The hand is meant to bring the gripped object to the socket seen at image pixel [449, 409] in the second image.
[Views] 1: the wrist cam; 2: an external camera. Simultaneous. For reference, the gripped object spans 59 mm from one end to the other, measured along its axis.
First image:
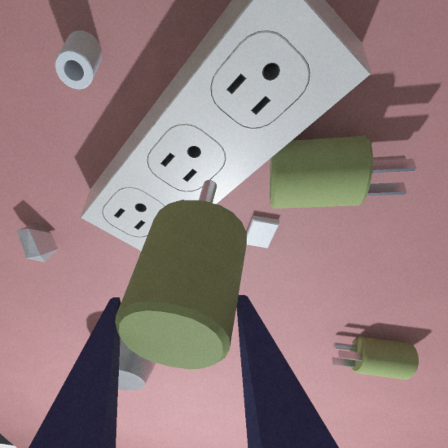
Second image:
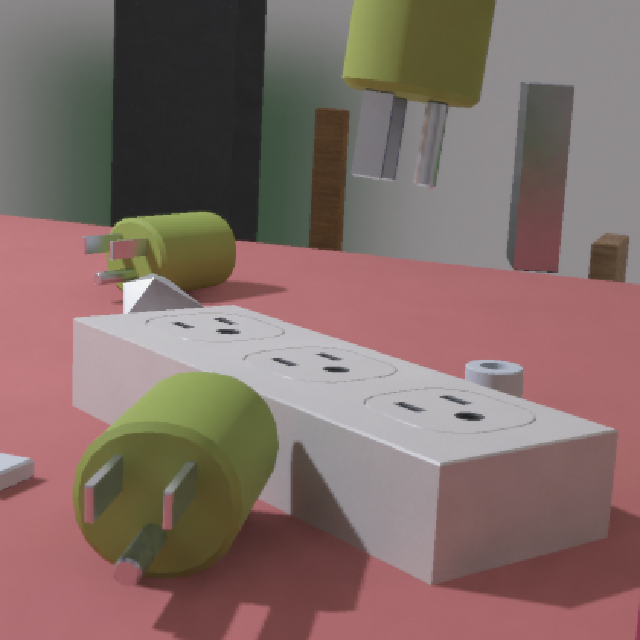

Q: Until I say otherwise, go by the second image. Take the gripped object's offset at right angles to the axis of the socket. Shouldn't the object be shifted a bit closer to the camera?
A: Yes
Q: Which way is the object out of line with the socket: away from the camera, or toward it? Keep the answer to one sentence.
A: It is out of line away from the camera.
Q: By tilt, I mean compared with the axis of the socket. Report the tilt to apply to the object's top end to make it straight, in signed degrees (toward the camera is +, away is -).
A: +5°
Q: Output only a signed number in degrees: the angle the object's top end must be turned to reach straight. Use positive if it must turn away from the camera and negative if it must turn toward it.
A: -5
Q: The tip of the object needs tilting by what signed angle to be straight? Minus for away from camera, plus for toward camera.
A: -5°
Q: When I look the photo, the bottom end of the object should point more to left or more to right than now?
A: right
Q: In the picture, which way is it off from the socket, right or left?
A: left
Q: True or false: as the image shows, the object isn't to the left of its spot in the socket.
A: False
